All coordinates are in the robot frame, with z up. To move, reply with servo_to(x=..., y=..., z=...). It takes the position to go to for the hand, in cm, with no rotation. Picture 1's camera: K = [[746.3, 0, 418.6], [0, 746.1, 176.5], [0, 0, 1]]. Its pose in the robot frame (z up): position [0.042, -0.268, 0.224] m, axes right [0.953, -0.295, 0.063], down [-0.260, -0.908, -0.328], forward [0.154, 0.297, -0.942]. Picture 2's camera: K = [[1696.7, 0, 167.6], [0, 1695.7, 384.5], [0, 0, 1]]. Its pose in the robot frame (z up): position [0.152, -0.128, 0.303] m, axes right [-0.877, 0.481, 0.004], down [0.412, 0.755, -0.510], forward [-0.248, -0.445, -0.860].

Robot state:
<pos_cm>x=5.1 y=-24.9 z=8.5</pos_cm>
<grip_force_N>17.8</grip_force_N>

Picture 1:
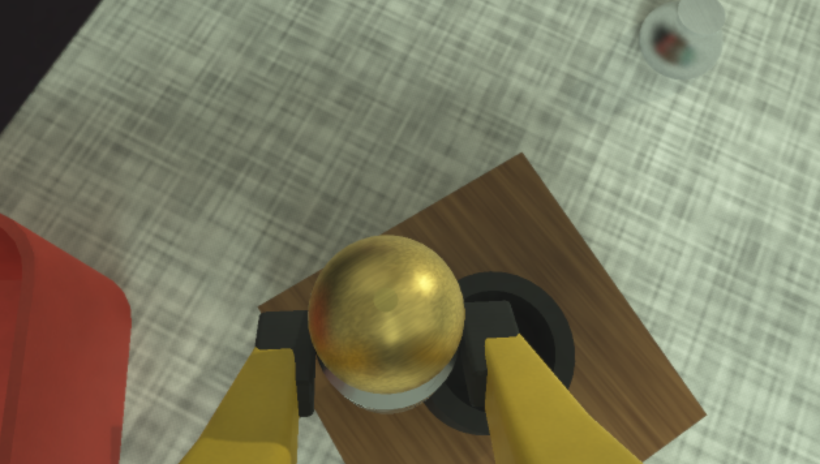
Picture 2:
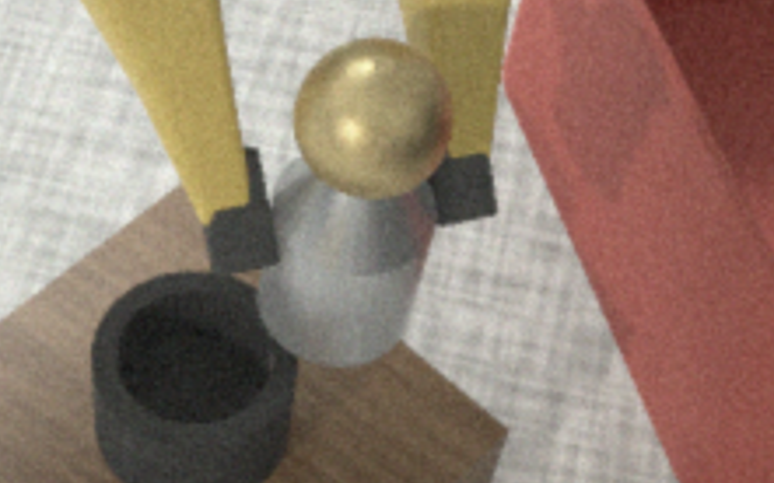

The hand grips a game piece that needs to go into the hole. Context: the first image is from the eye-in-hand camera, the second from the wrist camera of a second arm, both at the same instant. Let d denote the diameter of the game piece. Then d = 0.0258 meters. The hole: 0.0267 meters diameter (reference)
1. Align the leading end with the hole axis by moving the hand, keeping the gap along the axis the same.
servo_to(x=7.4, y=-25.5, z=8.5)
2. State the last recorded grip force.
17.8 N
